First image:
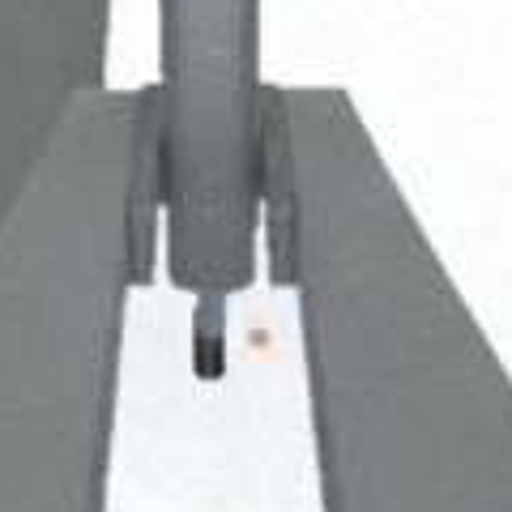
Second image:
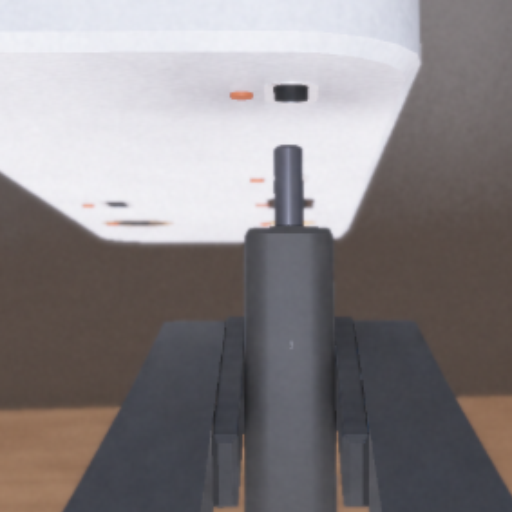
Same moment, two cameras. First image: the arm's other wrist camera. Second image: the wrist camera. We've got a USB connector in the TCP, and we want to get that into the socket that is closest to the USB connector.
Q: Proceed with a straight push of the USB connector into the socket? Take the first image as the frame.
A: Yes. It's lined up and straight, so push it straight in.
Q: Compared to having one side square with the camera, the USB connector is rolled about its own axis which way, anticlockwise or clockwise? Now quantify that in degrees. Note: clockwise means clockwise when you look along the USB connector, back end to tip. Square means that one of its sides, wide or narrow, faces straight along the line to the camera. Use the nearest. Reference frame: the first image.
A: 0 degrees
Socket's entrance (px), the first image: (209, 339)
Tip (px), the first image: (212, 299)
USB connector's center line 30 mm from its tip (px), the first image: (210, 25)
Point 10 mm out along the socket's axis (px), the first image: (208, 259)
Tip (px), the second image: (288, 151)
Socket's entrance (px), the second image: (291, 93)
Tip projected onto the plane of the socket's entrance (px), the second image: (288, 93)
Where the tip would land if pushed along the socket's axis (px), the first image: (212, 339)
